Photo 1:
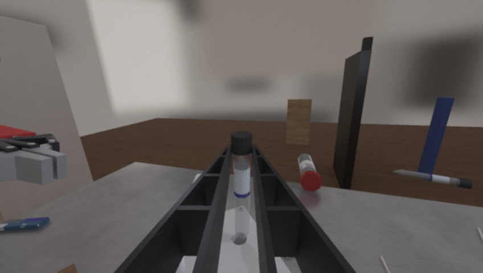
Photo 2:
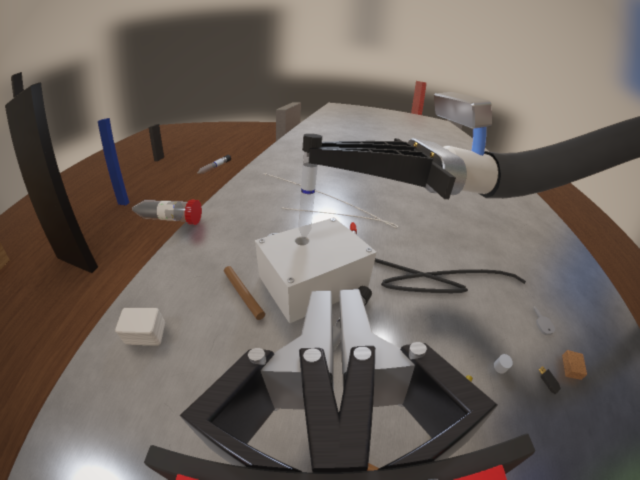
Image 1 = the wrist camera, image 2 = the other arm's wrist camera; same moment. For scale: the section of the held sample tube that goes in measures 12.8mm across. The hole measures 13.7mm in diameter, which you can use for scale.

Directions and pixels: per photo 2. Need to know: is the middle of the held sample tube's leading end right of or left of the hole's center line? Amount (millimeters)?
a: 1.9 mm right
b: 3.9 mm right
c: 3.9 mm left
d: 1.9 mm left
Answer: a
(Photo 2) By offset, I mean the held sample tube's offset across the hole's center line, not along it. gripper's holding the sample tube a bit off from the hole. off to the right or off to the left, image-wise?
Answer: to the right
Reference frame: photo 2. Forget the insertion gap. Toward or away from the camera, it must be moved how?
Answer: Toward the camera
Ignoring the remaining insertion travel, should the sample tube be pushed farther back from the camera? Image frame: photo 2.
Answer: No.
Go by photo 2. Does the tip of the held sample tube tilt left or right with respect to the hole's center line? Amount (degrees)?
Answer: left, 3 degrees
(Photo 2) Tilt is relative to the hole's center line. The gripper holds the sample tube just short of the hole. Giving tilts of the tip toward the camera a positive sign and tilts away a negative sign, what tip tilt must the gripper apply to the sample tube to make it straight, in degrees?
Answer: -2°
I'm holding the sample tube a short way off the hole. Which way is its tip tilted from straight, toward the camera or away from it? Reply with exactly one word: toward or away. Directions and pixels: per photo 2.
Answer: toward
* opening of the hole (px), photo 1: [239, 238]
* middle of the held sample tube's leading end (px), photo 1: [242, 239]
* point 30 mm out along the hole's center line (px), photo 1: [237, 211]
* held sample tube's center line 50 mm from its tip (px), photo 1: [242, 193]
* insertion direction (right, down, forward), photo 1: [0.04, 0.96, 0.28]
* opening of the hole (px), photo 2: [302, 240]
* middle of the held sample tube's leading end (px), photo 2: [304, 238]
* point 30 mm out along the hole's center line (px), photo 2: [302, 214]
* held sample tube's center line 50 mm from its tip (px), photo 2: [307, 191]
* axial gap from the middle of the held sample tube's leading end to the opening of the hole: 1.2 mm
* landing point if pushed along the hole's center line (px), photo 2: [303, 239]
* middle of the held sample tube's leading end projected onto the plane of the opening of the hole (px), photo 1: [242, 240]
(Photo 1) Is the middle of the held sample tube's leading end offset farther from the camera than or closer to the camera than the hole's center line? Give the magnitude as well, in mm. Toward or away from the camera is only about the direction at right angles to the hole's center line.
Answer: closer, 2.4 mm
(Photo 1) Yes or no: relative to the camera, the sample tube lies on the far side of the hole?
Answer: No
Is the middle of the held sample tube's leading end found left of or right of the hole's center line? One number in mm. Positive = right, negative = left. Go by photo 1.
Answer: +2.8
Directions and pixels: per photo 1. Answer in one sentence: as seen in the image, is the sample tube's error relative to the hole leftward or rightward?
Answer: Its error is rightward.
